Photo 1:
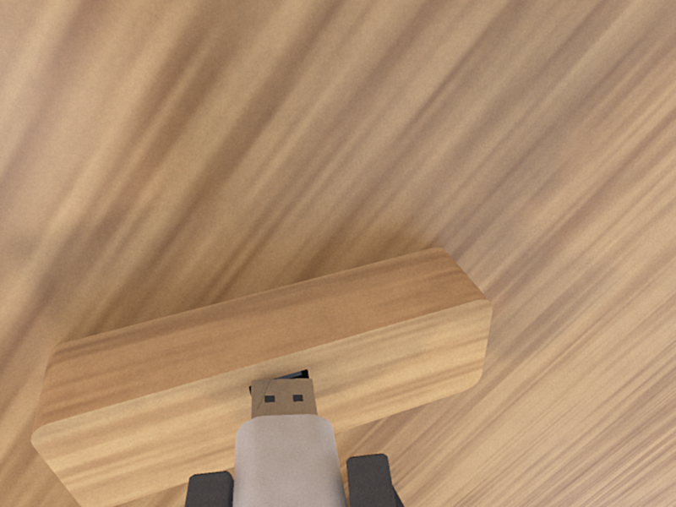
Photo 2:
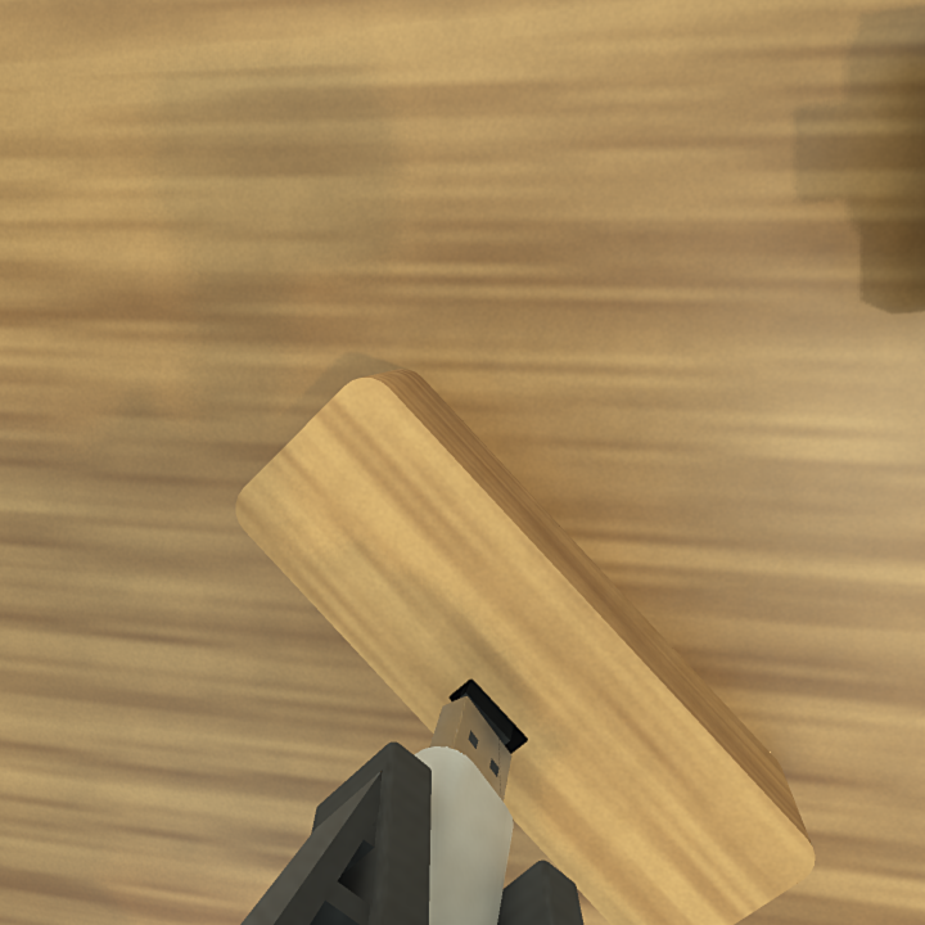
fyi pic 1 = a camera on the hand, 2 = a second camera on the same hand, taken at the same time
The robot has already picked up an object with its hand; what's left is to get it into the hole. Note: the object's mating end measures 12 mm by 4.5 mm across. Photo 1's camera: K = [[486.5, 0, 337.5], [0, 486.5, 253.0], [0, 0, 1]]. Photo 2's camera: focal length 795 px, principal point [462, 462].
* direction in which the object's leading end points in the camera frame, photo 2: [0.19, -0.38, 0.90]
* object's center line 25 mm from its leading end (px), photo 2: [440, 879]
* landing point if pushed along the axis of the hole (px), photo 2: [479, 724]

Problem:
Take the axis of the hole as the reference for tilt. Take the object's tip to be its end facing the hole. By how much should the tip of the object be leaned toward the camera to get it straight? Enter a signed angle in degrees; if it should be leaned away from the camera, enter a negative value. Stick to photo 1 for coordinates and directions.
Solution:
10°

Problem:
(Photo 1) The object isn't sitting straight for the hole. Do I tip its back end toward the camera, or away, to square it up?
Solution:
Away
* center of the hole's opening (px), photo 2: [488, 718]

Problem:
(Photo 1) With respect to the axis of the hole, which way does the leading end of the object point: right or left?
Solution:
right

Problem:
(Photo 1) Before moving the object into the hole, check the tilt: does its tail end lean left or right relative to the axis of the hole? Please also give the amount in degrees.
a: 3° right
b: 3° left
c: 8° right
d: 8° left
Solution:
d
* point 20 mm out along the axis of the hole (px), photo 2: [464, 798]
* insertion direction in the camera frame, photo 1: [-0.31, -0.56, 0.77]
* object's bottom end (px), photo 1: [281, 387]
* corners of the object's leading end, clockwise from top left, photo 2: [441, 705], [467, 694], [512, 755], [487, 765]
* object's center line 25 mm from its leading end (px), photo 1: [289, 497]
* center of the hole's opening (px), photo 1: [280, 385]

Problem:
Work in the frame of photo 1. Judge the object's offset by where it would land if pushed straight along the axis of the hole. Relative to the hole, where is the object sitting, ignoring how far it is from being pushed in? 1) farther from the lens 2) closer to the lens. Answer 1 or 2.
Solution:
2

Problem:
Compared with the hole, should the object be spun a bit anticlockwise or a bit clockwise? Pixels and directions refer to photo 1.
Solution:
anticlockwise

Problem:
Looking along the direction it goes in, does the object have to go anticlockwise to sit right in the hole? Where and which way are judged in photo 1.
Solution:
Yes
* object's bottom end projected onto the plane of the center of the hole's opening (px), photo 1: [279, 379]
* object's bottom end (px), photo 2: [477, 730]
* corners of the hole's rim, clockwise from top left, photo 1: [248, 386], [307, 368], [310, 383], [252, 401]

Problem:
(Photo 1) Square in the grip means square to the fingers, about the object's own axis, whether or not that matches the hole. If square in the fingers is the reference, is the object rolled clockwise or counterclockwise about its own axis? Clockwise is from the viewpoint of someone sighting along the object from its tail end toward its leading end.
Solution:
clockwise

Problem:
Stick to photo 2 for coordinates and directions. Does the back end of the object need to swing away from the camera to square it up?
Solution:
No

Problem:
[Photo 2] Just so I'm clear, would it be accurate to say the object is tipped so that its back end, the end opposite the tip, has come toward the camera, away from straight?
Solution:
No
